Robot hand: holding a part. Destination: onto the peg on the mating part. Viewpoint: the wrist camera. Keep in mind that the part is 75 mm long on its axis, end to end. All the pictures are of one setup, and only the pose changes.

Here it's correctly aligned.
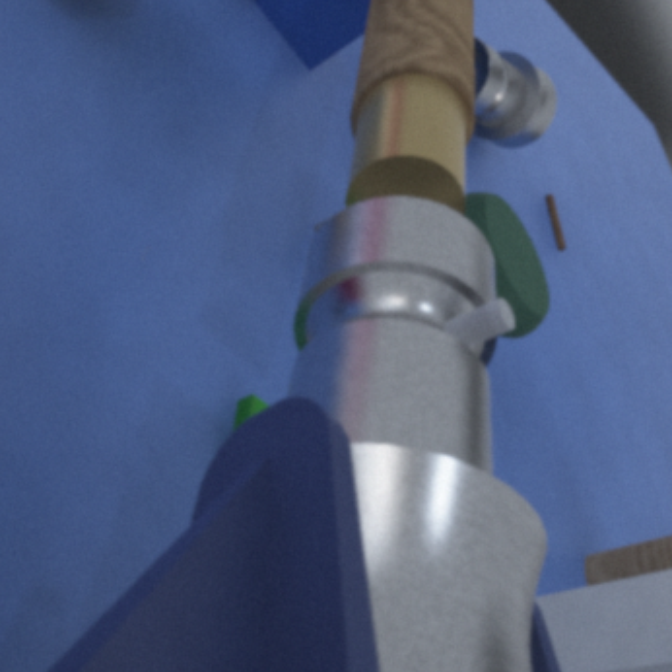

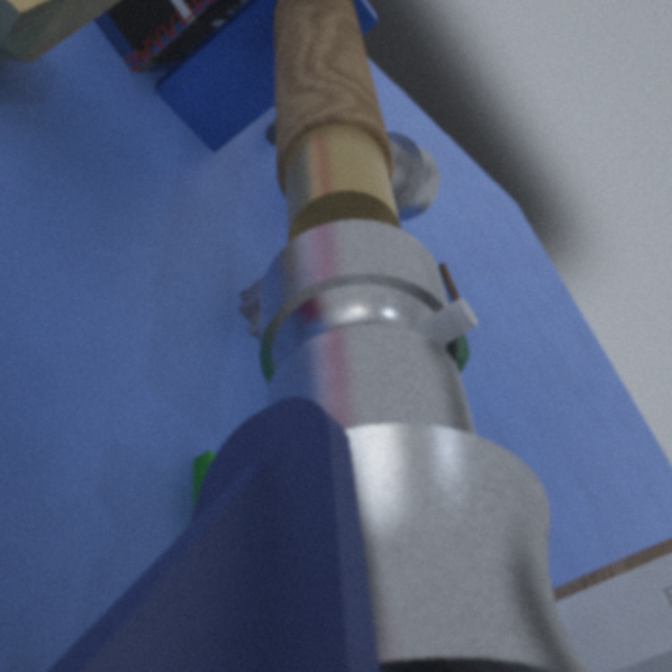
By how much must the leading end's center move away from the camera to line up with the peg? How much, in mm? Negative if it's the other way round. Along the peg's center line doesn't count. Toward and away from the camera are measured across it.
0.4
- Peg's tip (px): [344, 241]
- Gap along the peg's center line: 17.8 mm

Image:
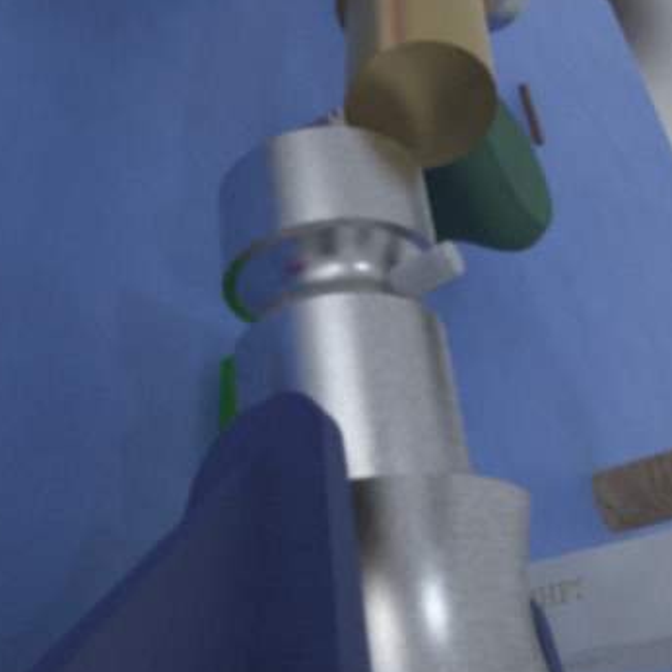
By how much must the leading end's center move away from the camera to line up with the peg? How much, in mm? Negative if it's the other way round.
-10.9
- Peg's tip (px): [420, 109]
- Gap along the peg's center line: 5.2 mm

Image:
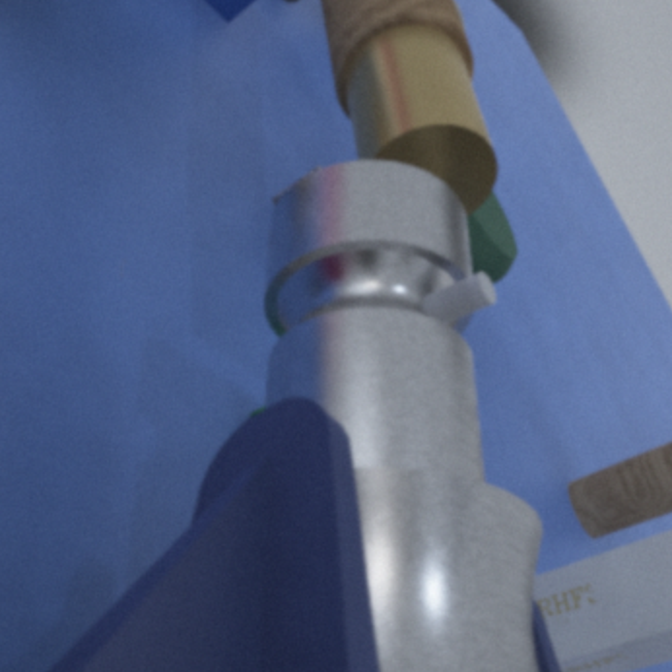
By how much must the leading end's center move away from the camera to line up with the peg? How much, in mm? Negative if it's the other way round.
-1.3
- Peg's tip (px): [430, 181]
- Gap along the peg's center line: 6.6 mm

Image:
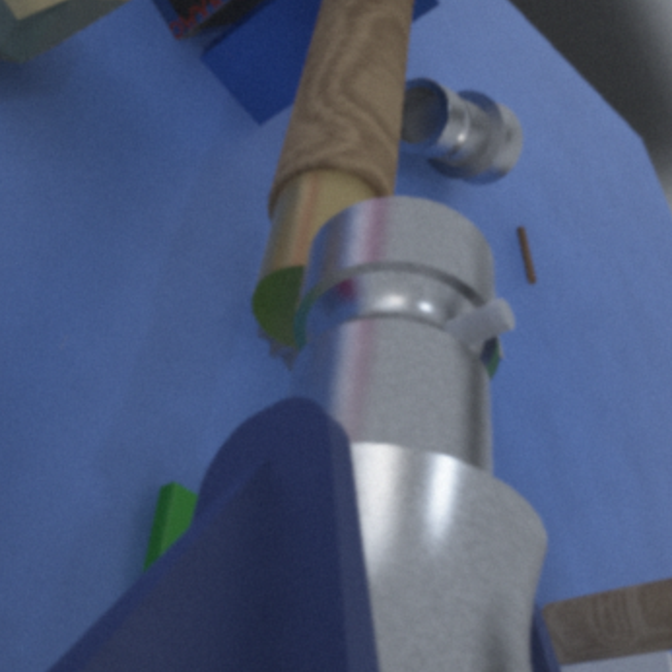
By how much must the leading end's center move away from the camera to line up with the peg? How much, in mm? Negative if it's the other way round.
12.2
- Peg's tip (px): [311, 310]
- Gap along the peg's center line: 1.0 mm

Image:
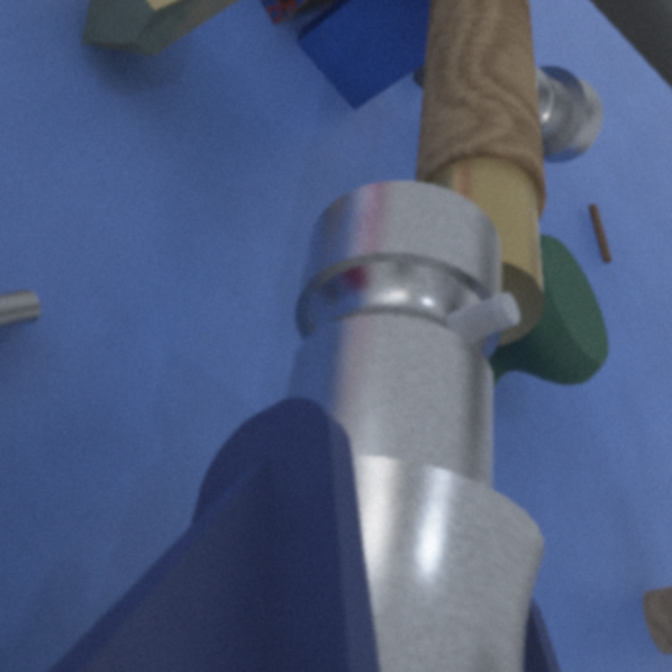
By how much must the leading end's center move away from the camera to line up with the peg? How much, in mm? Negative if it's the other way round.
11.8
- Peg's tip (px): [479, 306]
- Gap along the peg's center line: 1.1 mm

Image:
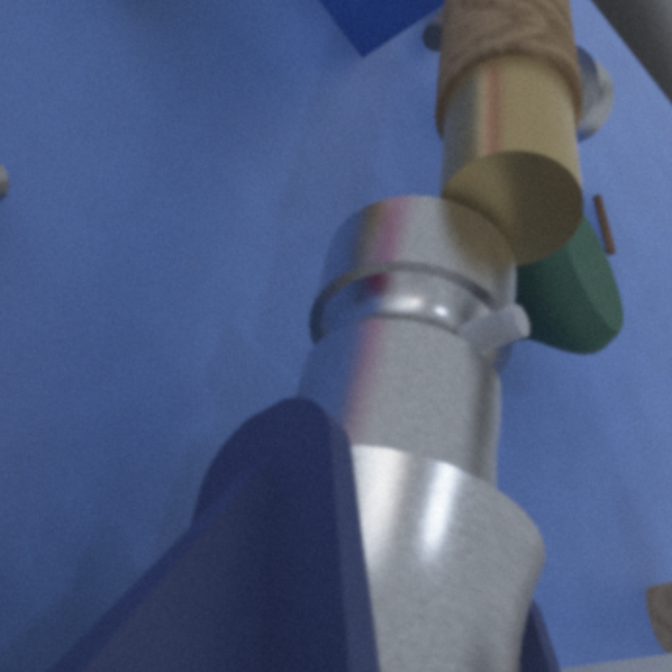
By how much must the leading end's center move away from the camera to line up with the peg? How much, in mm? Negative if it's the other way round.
-11.1
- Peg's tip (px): [509, 212]
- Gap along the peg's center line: 0.9 mm
